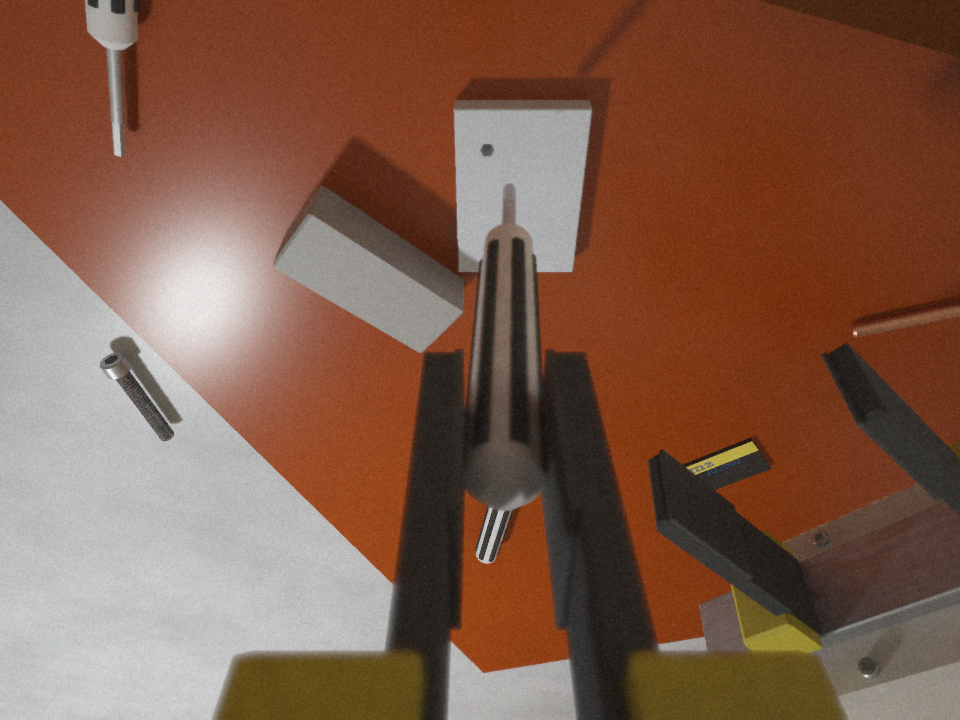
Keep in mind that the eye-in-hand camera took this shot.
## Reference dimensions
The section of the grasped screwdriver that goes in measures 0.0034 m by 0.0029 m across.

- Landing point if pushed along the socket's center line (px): [507, 160]
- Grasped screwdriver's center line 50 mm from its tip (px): [507, 284]
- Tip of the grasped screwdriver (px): [509, 188]
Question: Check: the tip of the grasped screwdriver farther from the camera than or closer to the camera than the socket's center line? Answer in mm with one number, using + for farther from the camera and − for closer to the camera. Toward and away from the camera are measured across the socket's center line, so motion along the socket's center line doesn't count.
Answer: 3.3
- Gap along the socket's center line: 16.9 mm
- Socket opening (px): [487, 150]
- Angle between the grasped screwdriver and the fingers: 4 degrees
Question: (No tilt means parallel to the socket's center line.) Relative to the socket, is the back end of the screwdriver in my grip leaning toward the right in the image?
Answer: No
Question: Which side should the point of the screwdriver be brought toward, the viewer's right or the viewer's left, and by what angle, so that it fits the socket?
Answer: The viewer's left, 2°
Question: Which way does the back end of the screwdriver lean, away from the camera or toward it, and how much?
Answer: Toward the camera, 6 degrees.
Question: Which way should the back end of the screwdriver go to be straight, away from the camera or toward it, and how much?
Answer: Away from the camera, 6 degrees.
